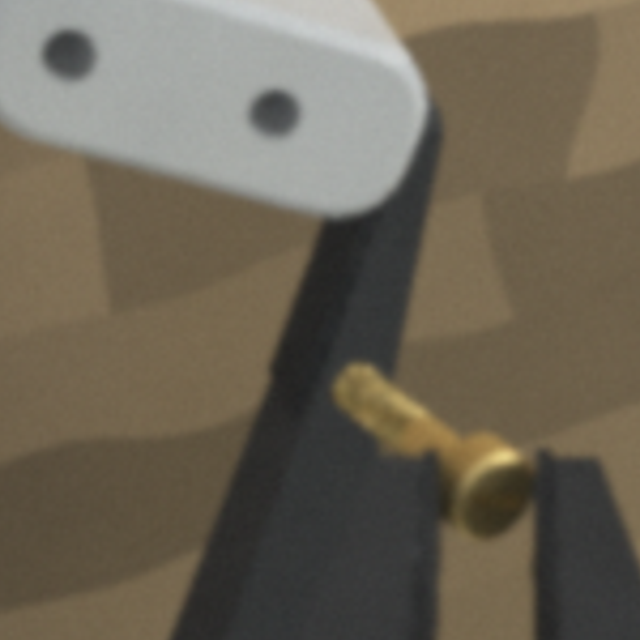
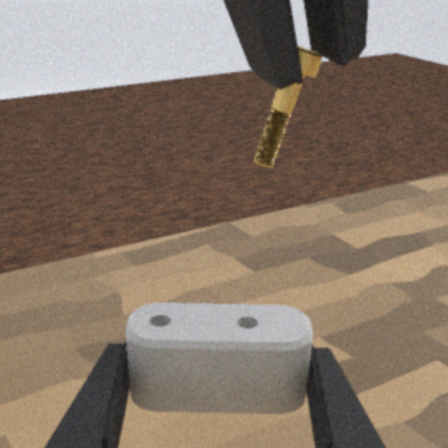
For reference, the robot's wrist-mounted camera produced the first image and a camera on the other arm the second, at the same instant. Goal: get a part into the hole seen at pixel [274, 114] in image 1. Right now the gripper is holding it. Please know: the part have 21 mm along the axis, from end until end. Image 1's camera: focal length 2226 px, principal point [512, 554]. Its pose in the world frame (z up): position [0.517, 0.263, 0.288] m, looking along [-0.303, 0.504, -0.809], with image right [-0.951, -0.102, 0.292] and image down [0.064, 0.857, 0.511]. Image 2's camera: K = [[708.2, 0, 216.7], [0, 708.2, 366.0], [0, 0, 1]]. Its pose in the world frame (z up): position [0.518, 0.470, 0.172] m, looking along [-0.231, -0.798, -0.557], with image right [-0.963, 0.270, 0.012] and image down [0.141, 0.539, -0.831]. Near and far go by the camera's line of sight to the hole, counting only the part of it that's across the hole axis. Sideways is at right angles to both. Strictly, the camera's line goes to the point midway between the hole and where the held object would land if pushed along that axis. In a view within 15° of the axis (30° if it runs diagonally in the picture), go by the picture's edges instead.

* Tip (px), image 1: [353, 386]
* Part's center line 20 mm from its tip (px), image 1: [489, 494]
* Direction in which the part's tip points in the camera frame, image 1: [-0.57, -0.46, 0.68]
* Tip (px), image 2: [262, 163]
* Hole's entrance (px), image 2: [247, 322]
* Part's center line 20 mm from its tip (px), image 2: [301, 54]
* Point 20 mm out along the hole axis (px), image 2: [251, 243]
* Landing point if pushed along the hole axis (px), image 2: [253, 340]
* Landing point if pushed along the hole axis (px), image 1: [260, 185]
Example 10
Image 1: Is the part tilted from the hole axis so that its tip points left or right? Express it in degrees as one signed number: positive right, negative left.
-17.4
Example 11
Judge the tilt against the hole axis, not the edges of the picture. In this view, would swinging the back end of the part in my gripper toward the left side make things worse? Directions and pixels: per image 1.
No
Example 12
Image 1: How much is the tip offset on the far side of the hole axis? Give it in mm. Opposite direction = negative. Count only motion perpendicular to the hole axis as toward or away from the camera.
6.0
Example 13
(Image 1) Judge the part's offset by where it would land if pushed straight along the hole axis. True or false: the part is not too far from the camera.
False
